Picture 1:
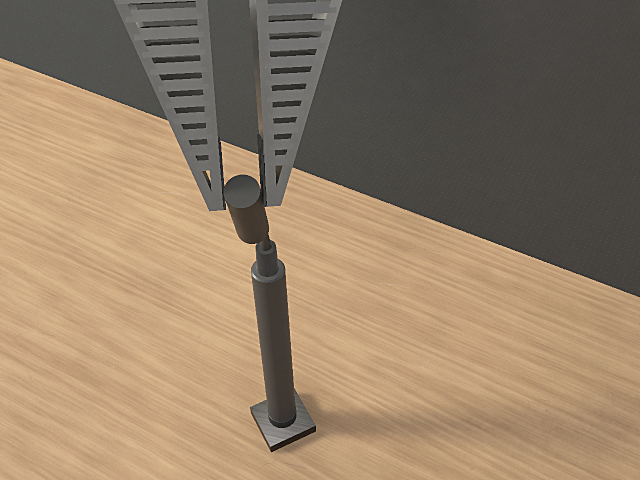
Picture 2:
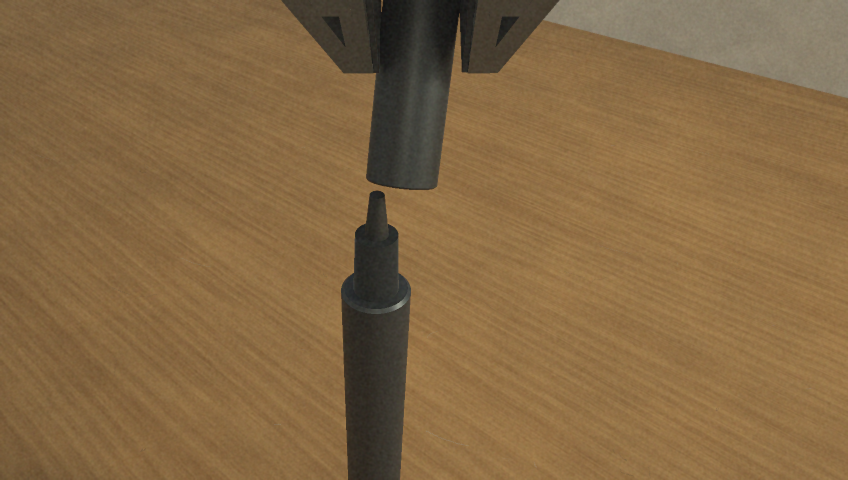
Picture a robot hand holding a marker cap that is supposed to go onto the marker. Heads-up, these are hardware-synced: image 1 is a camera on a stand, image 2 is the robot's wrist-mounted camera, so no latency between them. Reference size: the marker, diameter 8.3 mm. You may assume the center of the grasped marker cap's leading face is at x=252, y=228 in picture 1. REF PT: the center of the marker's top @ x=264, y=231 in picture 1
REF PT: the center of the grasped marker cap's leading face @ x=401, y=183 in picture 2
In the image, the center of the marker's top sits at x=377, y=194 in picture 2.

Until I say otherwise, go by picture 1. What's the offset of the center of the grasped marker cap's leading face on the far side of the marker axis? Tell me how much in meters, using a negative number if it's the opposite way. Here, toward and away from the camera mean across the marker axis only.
-0.0003

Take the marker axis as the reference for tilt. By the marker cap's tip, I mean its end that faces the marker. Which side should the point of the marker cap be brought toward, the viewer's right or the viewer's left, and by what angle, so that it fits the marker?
The viewer's left, 3.5°

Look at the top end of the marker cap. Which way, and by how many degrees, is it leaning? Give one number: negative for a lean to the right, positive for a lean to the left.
+3.5°

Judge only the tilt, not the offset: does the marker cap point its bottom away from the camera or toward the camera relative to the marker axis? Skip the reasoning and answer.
away

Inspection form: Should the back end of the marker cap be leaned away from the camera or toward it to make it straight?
The back end should be leaned 22.0° away from the camera.

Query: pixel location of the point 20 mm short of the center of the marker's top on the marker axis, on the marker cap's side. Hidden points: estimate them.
x=260, y=190

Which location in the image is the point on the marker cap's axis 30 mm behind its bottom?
x=242, y=194

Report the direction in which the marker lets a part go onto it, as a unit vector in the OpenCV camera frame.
[0.02, 0.69, 0.72]

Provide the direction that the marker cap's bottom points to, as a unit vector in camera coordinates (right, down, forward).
[0.03, 0.36, 0.93]

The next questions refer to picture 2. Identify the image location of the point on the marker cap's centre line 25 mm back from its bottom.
x=419, y=18

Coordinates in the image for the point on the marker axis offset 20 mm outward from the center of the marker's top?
x=378, y=75

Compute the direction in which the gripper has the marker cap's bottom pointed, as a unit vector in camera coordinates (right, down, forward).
[-0.12, 0.96, 0.25]

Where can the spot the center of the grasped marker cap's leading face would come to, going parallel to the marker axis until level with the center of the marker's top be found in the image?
x=401, y=194

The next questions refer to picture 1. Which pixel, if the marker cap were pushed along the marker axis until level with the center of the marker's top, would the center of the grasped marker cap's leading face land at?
x=253, y=233
